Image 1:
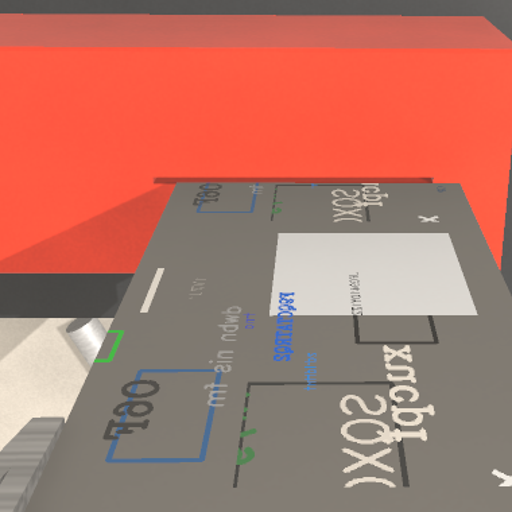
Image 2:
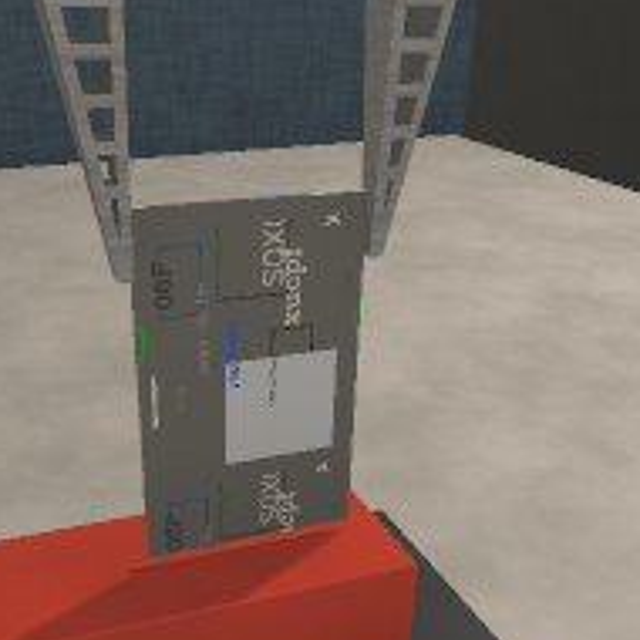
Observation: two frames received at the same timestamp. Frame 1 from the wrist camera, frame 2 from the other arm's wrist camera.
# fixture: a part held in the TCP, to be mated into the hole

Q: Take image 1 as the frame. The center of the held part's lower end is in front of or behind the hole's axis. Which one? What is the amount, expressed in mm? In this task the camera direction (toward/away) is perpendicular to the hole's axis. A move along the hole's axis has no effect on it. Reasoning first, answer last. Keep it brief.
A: Image 1: tip at (318, 184), hole at (293, 180)
Image 2: tip at (251, 537), hole at (233, 551)
Let g be the gap along the axis, d the offset away from image 1's camera, and s the offset to the right in image 1
s ≈ 4.9 mm
In image 1 it looks 0.4 mm out along the axis: 0.36 g + 0.93 d - 0.04 s = 0.4
In image 2 it looks 3.5 mm out along the axis: 0.82 g - 0.54 d + 0.16 s = 3.5
Solving: g = 3.0 mm, d = -0.5 mm
So: In front, 0.5 mm

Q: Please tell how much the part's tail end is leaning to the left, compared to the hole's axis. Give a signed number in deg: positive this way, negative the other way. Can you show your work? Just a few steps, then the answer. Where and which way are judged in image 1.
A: Tip at (318, 184)
50 mm back along its center line: (318, 321)
If it were straight, that would be at (318, 321)
The difference has a component of 0.0 px to the left
At about 7.55 px/mm, that's 0.0 / 7.55 = 0.0 mm
Its tail end leans asin(0.0 / 50) = 0° that way
So: 0

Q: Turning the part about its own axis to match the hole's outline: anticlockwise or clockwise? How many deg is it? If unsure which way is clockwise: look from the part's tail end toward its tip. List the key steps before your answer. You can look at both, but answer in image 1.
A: Across its tip, its midline runs from (184, 184) to (452, 184)
Matched to the hole, that would run from (184, 184) to (452, 184)
So it's rolled about 0°
So: 0°

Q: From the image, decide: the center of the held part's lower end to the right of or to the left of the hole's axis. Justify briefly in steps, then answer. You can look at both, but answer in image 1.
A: Tip at (318, 184), hole at (293, 180)
Gap along the axis ≈ 3.0 mm
Pushed straight in, it lands at (318, 179)
Its miss has a component of 25.1 px to the right
Scale that way ≈ 5.14 px/mm
Offset = 25.1 / 5.14 = 4.9 mm
So: Right
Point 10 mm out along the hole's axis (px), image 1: (292, 200)
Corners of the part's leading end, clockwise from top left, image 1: (184, 182), (452, 182), (452, 187), (184, 186)
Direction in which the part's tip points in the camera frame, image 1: [-0.02, -0.36, 0.93]
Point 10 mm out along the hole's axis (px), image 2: (233, 518)
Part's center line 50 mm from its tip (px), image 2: (251, 356)
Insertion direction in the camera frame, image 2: [-0.02, 0.87, 0.49]
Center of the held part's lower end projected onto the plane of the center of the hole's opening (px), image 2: (251, 546)
